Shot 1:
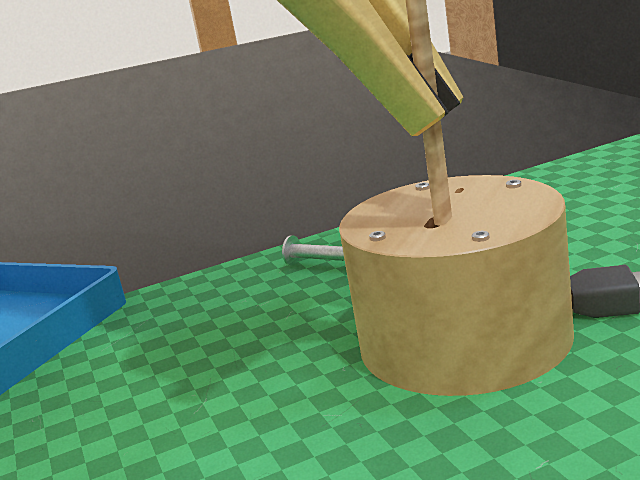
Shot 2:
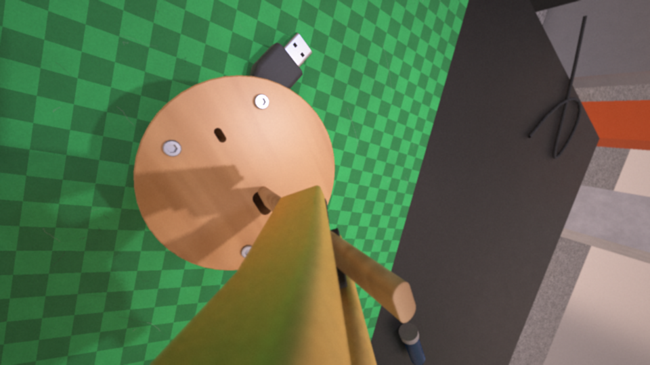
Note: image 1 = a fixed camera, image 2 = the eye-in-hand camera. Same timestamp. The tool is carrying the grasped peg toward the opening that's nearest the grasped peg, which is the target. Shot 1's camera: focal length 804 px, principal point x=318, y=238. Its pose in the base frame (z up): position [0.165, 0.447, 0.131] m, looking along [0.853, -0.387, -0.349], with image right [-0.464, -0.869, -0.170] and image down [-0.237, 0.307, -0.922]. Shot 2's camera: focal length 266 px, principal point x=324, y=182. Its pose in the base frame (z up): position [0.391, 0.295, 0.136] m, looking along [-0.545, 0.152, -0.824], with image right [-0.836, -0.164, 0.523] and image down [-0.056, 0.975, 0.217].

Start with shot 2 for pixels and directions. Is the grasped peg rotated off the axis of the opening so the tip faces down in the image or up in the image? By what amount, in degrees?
0°
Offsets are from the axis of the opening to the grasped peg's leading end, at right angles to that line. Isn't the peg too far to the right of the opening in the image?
Yes
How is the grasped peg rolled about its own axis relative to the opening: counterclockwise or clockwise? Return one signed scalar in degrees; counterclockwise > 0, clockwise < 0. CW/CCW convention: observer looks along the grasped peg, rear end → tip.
-3
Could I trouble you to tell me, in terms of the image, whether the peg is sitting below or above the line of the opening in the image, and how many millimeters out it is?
Above, 2.3 mm
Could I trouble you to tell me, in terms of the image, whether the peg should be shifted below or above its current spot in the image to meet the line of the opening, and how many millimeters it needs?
Below, 2.3 mm
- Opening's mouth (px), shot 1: x=434, y=222
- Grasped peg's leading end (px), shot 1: x=443, y=219
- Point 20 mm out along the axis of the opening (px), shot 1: x=426, y=158
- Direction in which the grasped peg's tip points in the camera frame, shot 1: [0.17, 0.92, 0.35]
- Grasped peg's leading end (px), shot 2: x=266, y=196
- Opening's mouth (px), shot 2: x=262, y=203
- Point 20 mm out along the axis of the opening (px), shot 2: x=284, y=221
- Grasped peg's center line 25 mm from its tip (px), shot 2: x=295, y=219
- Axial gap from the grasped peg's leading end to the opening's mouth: 0.2 mm
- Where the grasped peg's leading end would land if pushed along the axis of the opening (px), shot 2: x=265, y=196
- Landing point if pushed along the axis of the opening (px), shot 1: x=443, y=220
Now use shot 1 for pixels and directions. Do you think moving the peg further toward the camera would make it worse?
No
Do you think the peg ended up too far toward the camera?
No
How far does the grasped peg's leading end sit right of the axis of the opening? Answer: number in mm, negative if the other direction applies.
2.6
